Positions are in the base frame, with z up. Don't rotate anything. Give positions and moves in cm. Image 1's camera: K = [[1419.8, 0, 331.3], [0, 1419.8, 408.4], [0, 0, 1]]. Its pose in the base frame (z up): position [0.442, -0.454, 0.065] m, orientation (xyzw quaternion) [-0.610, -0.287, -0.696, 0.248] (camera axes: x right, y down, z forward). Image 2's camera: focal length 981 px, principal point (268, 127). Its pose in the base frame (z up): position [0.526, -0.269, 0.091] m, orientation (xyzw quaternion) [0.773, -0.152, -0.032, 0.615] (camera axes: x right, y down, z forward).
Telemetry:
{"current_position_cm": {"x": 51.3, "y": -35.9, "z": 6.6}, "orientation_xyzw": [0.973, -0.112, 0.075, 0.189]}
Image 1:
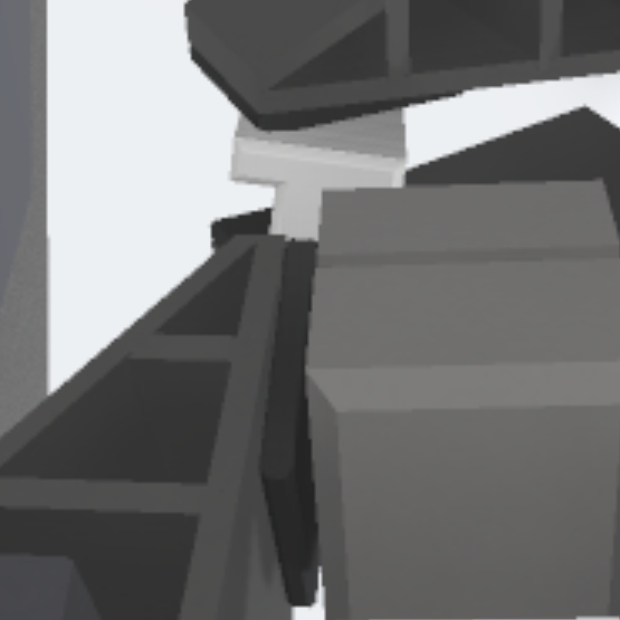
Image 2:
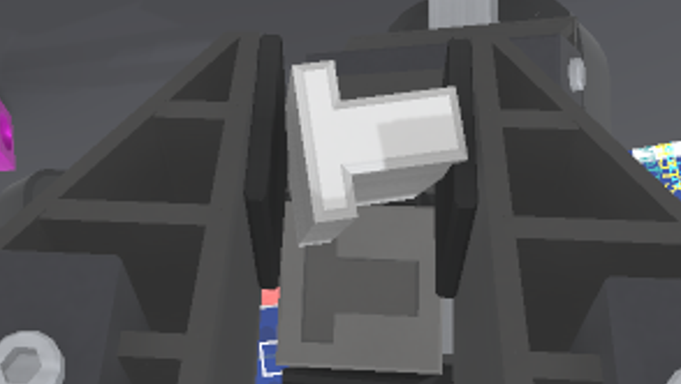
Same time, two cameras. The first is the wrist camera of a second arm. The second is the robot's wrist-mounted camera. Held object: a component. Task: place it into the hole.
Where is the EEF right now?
{"x": 51.3, "y": -35.9, "z": 6.6}
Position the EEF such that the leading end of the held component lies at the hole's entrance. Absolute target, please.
{"x": 51.1, "y": -36.7, "z": 7.7}
